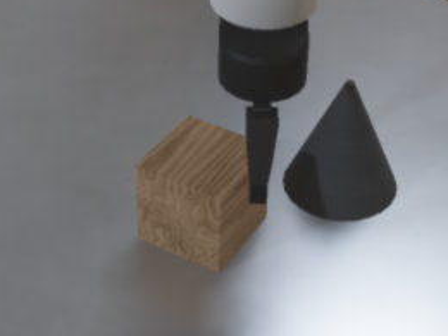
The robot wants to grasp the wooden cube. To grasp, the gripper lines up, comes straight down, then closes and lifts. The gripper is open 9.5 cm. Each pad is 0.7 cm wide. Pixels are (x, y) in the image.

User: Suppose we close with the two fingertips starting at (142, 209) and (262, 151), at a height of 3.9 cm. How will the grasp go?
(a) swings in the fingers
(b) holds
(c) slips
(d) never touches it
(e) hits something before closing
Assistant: b
